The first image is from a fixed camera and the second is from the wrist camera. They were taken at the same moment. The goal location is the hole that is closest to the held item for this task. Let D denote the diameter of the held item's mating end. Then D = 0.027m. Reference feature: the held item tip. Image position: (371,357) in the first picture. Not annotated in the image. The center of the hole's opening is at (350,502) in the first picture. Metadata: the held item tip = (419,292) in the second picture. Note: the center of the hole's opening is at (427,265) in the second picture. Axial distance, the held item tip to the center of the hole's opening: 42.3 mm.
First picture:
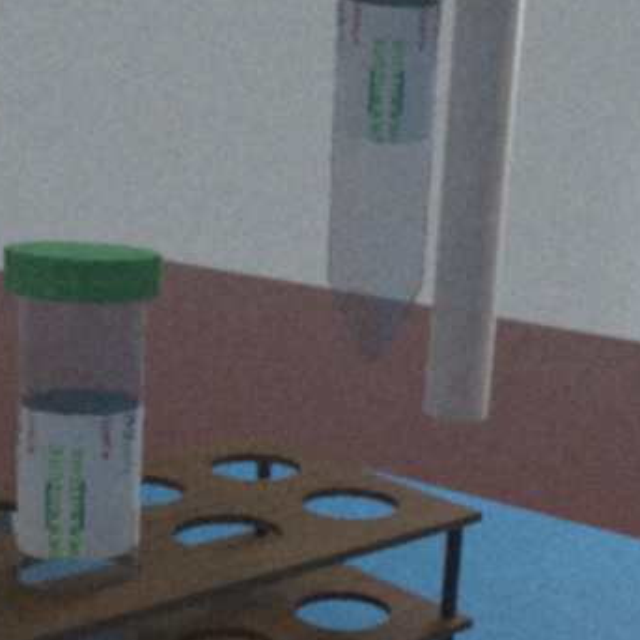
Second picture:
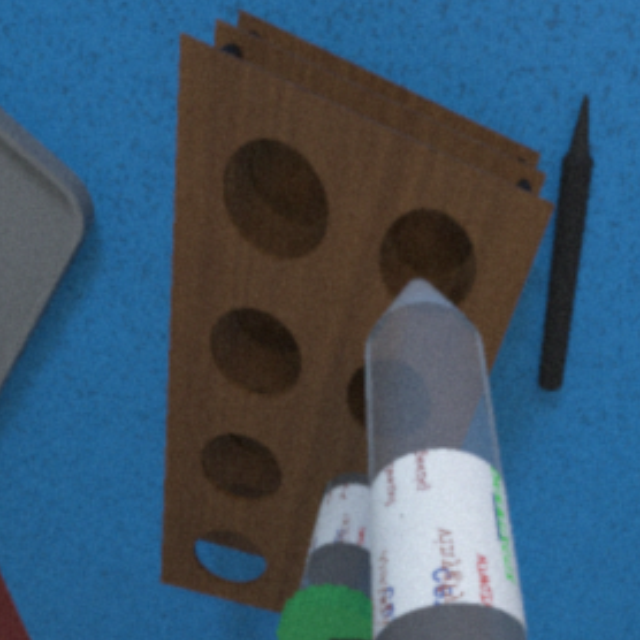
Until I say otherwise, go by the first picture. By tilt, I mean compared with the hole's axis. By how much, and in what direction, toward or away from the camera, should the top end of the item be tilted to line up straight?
15° away from the camera
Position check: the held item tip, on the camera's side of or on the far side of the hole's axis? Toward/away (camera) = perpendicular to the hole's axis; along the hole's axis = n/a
Far side
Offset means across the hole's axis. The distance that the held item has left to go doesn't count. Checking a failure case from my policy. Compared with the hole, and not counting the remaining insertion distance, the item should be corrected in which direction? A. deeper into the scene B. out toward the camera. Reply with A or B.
B
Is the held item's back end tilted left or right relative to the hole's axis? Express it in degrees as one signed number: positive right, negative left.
-1
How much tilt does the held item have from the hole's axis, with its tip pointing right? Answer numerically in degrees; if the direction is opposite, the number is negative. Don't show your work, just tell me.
1
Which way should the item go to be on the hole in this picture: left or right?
left
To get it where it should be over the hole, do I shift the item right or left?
left
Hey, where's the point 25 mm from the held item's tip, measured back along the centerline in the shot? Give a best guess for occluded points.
(375,277)
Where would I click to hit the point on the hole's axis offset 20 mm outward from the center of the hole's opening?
(355,436)
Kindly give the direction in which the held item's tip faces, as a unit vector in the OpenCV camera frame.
[-0.09, 0.89, 0.44]
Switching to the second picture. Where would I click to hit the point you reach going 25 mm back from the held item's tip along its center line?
(425,360)
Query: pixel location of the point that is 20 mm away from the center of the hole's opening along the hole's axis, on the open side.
(424,290)
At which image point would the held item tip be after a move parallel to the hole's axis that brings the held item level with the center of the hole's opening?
(427,238)
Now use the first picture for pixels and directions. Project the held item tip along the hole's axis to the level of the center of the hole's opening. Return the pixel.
(361,496)
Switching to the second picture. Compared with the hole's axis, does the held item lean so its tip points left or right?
Left
